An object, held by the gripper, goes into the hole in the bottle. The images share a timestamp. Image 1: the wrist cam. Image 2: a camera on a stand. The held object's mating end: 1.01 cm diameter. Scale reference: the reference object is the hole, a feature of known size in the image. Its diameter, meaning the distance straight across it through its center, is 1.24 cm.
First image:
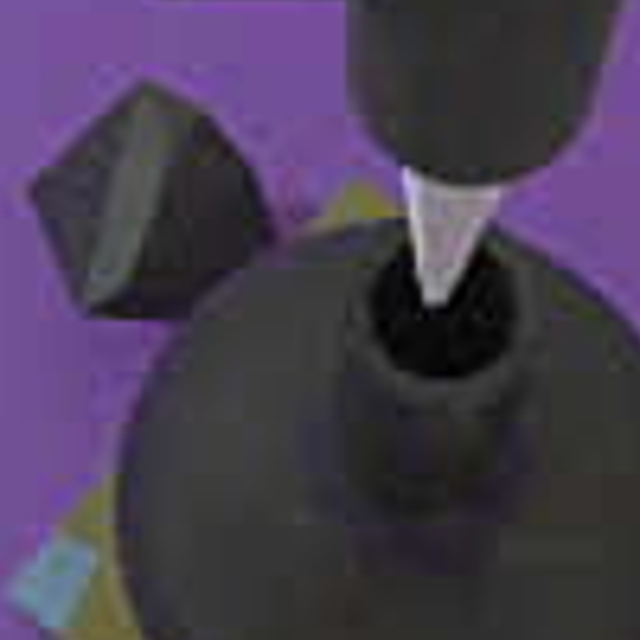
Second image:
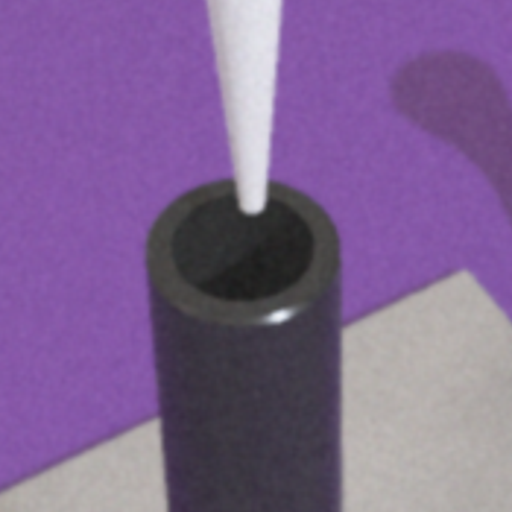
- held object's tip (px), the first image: (435, 292)
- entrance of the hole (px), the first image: (444, 307)
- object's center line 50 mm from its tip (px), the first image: (469, 81)
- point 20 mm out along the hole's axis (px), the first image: (457, 239)
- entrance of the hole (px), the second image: (242, 246)
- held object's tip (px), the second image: (251, 203)
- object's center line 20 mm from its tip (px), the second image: (245, 32)
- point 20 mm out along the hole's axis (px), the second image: (234, 81)
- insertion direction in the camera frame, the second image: [-0.03, 0.56, 0.83]
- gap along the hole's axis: 5.7 mm
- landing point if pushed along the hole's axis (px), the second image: (253, 248)
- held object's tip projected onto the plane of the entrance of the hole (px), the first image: (432, 310)
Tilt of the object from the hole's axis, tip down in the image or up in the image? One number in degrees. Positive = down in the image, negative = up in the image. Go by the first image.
0
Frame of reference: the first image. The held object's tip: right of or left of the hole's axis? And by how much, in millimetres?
left, 0.9 mm
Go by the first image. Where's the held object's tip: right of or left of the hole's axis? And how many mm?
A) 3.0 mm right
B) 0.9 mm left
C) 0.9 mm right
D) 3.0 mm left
B
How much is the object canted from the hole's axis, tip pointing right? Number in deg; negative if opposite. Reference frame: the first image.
0
